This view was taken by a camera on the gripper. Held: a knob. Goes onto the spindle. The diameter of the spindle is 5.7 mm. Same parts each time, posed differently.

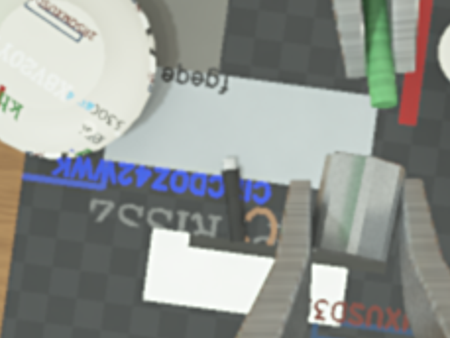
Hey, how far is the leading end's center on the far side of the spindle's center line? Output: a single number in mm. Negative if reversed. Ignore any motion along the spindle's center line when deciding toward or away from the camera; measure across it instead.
-1.8
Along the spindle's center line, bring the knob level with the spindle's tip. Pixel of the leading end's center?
x=361, y=105

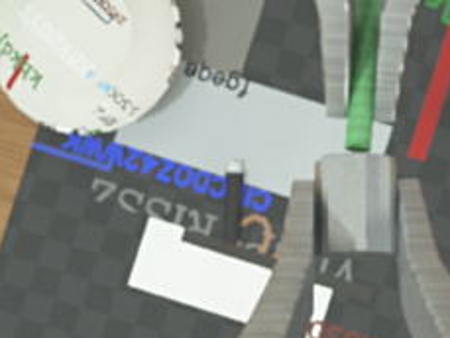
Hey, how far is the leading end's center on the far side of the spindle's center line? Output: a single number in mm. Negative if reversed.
-4.0
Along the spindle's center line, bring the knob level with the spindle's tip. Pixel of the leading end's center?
x=357, y=145

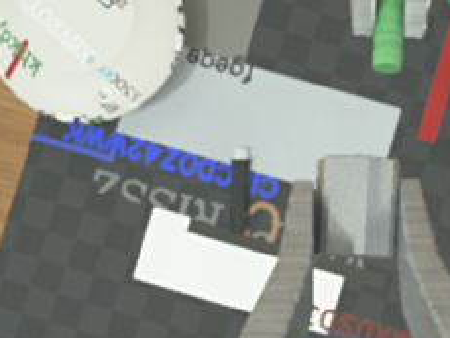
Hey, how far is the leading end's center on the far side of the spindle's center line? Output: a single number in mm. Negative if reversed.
9.0
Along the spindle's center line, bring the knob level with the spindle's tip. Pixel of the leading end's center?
x=364, y=81

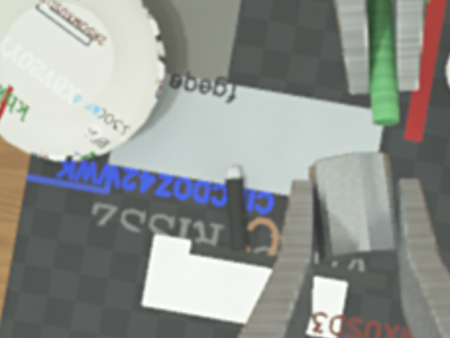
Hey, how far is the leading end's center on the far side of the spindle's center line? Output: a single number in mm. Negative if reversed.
-1.3
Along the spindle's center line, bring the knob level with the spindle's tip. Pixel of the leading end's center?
x=347, y=123

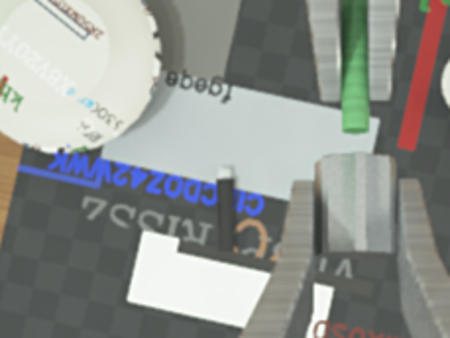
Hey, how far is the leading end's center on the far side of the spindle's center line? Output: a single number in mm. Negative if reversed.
0.0
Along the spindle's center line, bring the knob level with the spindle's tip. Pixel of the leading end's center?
x=355, y=130

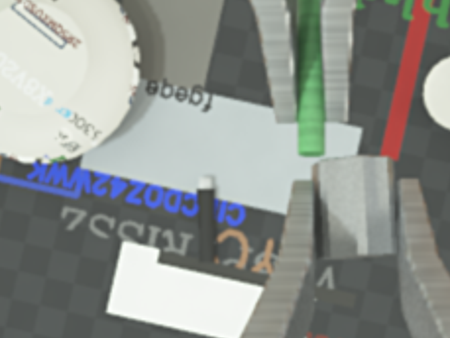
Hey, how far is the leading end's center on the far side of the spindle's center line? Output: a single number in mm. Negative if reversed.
3.5
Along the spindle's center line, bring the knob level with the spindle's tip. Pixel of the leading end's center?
x=353, y=157

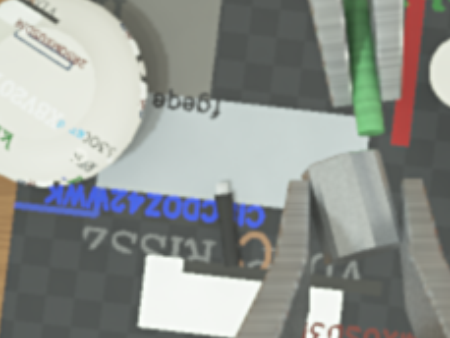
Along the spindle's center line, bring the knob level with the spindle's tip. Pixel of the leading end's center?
x=338, y=136

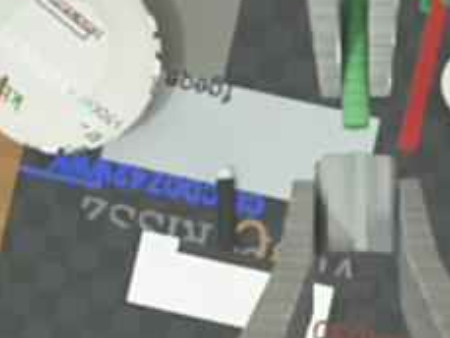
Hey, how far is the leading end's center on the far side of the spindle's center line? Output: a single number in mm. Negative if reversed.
-0.1
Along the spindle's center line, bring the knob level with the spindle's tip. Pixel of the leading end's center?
x=355, y=126
